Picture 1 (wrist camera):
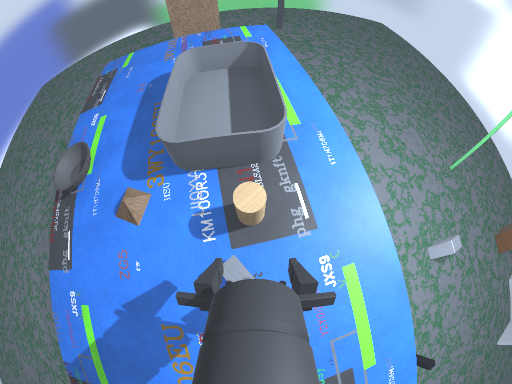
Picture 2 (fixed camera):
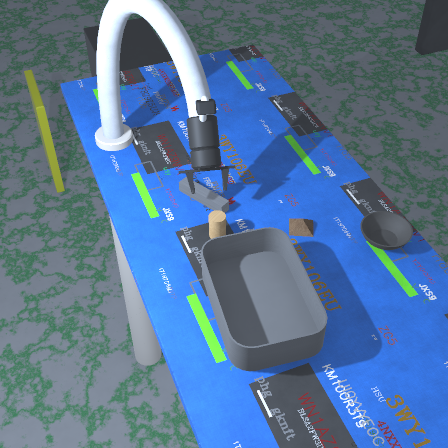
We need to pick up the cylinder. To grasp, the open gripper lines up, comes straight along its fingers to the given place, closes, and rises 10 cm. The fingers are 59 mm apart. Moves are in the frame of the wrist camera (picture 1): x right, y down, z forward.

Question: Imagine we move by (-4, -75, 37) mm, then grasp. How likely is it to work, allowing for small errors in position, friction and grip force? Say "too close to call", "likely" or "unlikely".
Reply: too close to call
